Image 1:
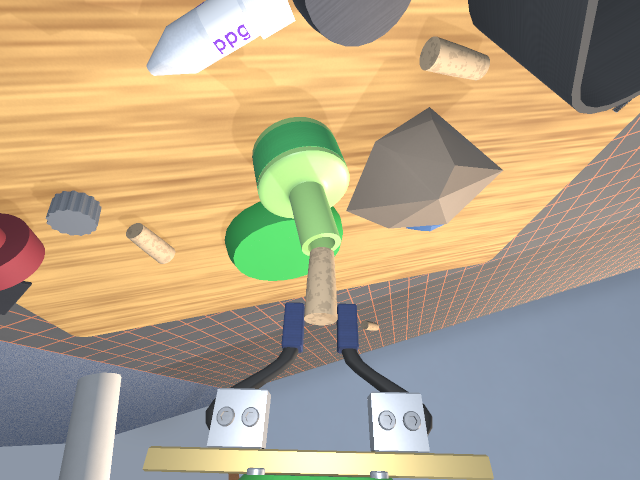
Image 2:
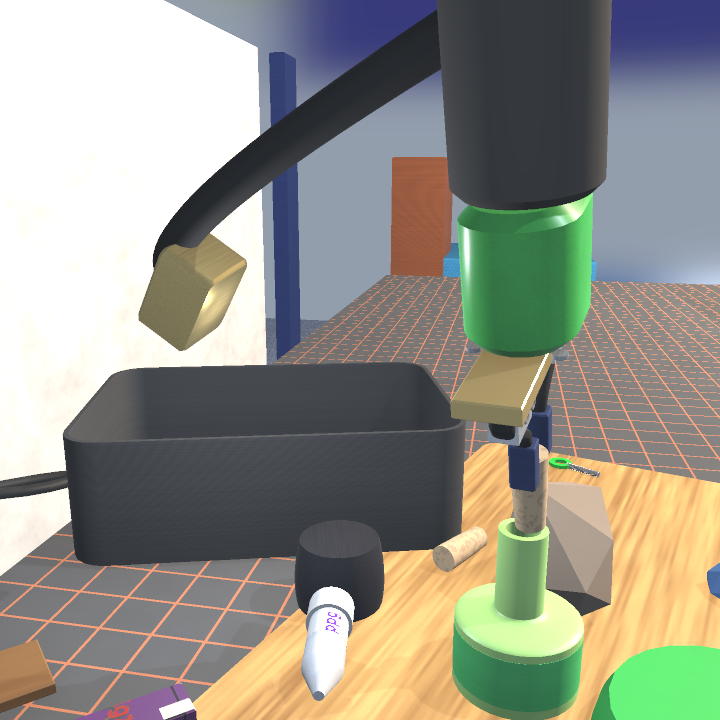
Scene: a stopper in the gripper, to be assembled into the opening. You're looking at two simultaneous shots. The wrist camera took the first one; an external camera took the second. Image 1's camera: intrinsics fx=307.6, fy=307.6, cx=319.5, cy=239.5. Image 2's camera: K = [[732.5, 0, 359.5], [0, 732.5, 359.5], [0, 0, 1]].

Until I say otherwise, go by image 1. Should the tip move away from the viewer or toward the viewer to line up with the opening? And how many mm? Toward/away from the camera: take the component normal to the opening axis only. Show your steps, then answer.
Image 1: tip at (322, 253), opening at (321, 245)
Image 2: tip at (530, 523), opening at (523, 528)
Let g be the gap along the axis, d the offset away from image 1's camera, and s the offset to the right in image 1
s ≈ -0.9 mm
In image 1 it looks 3.7 mm out along the axis: 0.85 g + 0.53 d = 3.7
In image 2 it looks 2.2 mm across the axis (right is positive): 1.0 d + 0.04 s = 2.2
Solving: g = 3.0 mm, d = 2.2 mm
Answer: 2.2 mm toward
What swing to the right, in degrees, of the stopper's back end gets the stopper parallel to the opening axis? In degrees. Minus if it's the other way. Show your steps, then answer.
Tip at (322, 253)
30 mm back along its center line: (320, 316)
If it were straight, that would be at (339, 314)
The difference has a component of 18.4 px to the left
At about 2.48 px/mm, that's 18.4 / 2.48 = 7.4 mm
Its back end leans asin(7.4 / 30) = 14° that way, so its tip points to the right
Answer: 14
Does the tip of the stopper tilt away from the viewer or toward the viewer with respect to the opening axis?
Away
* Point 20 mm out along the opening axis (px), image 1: (332, 283)
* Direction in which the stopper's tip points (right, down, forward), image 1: [0.02, -0.81, 0.58]
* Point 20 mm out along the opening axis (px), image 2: (526, 478)
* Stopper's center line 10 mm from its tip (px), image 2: (529, 501)
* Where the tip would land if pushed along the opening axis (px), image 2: (529, 530)
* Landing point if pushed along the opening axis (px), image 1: (320, 248)
